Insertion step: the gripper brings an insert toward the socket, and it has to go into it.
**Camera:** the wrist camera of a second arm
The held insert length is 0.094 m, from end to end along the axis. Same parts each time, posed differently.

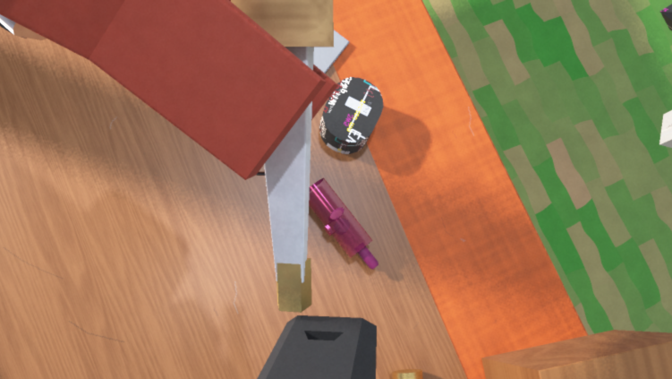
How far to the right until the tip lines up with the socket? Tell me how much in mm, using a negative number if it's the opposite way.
+4.4
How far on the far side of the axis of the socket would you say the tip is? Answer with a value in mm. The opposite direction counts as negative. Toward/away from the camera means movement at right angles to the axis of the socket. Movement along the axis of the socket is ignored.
+5.7
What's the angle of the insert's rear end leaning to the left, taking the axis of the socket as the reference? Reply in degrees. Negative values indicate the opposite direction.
+1
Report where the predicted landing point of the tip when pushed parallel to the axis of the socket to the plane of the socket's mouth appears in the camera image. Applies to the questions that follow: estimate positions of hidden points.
(292, 321)

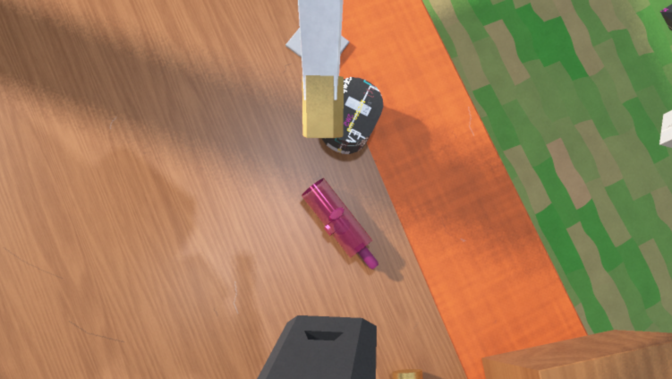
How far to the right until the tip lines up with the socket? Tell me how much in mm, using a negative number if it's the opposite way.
0.0
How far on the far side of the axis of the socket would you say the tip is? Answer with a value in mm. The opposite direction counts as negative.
0.0
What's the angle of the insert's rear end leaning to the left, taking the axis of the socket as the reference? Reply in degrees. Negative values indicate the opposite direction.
0
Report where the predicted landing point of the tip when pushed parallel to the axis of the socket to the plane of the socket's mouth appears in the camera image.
(322, 335)

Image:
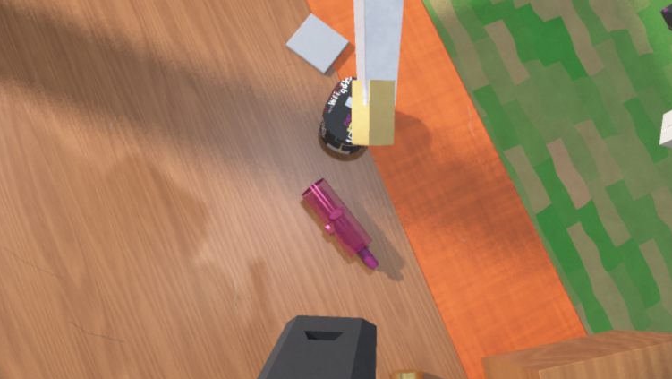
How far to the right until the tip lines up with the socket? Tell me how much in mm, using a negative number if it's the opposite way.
-7.1
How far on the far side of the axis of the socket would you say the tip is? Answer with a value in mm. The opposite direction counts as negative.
-3.8
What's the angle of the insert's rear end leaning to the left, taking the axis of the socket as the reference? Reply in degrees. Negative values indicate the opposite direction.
0
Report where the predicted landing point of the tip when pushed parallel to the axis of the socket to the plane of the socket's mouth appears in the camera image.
(372, 347)

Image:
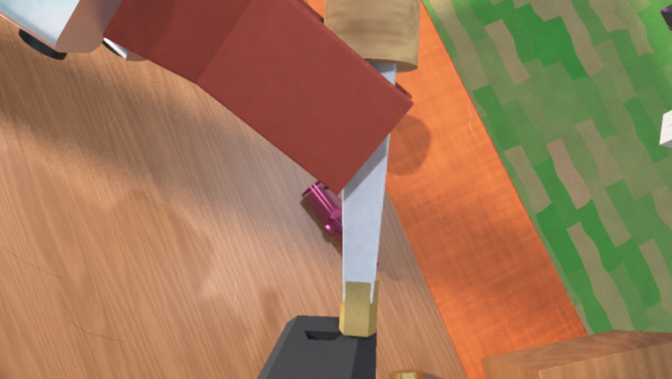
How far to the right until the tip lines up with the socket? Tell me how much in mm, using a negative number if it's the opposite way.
-5.0
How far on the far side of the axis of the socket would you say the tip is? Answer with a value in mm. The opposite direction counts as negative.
-0.3
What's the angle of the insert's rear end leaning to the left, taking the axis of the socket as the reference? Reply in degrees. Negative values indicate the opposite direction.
-2
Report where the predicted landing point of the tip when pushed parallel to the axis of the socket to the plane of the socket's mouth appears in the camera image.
(356, 336)
